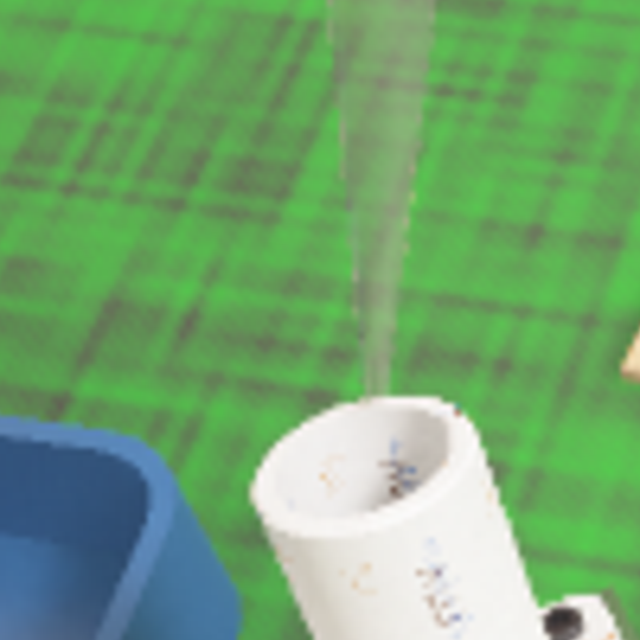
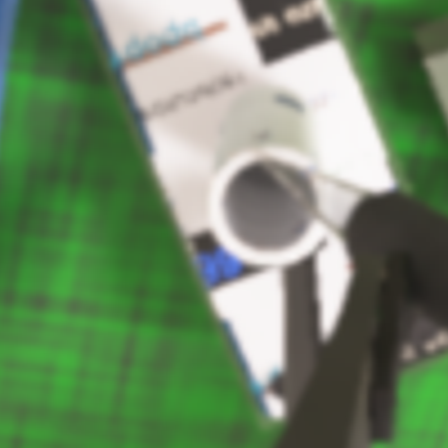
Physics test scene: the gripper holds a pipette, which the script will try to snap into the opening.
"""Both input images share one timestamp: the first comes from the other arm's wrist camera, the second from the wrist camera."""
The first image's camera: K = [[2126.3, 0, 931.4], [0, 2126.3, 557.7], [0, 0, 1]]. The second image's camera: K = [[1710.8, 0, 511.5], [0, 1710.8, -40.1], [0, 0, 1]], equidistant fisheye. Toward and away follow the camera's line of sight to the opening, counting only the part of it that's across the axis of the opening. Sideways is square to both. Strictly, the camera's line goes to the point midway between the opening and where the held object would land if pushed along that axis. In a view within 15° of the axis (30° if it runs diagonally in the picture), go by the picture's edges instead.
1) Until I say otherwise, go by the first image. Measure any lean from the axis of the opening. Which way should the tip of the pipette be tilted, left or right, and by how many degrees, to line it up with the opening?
Right, 17 degrees

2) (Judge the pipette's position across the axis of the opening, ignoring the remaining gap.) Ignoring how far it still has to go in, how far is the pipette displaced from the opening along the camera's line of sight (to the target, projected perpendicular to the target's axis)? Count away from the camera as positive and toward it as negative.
+6.6 mm

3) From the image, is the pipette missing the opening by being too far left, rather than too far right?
No

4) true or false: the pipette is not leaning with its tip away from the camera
false

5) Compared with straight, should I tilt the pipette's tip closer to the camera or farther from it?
Closer to the camera.
